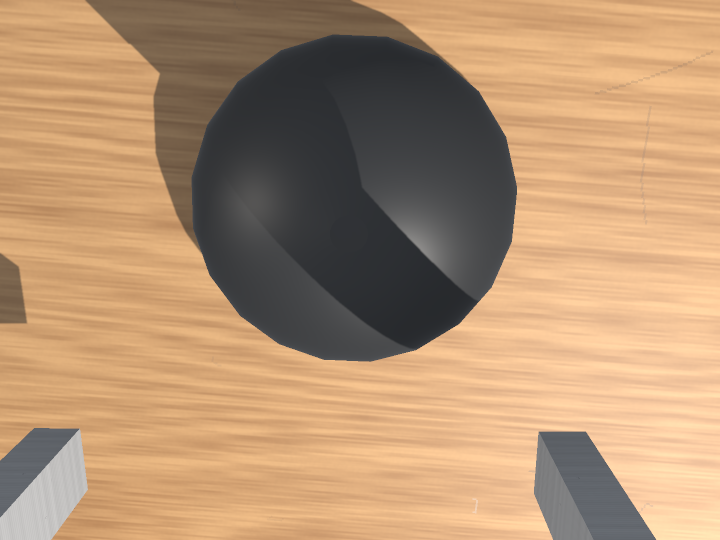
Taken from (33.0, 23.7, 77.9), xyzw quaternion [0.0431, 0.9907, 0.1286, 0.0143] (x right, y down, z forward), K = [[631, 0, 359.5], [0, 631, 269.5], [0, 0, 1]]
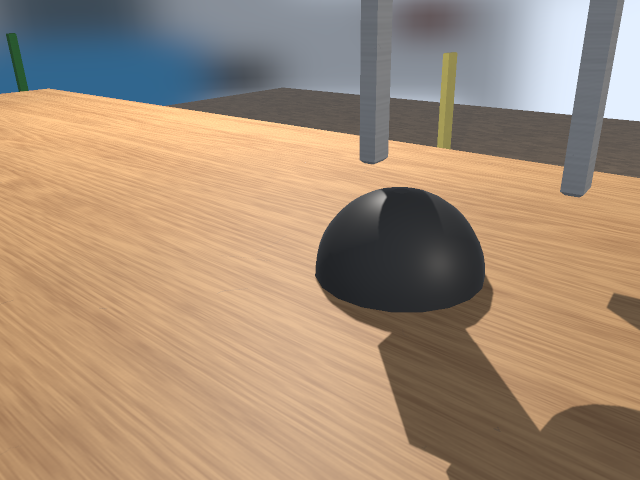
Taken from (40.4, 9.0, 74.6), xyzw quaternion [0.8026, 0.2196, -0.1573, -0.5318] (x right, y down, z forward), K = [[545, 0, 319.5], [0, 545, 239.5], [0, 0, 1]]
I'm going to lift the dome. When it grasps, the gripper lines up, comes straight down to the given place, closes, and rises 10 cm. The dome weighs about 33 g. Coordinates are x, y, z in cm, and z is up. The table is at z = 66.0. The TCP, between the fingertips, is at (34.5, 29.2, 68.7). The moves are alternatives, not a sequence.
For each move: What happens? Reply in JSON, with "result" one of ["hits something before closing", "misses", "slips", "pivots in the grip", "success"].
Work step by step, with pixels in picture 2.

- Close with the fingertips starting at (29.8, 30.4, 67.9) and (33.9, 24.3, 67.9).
Open fingertips: (367, 173) and (396, 234)
Their height above the table: 1.9 cm
Way in: a finger hits the dome at (411, 213).
Answer: {"result": "hits something before closing"}

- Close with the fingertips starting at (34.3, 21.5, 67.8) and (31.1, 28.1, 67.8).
Open fingertips: (367, 273) and (372, 193)
Their height above the table: 1.8 cm
Way in: clear.
The fingers overlap it by 1.1 cm from their tips.
They meet a corner or a slope.
That's too steep for friction to hold.
Answer: {"result": "slips"}
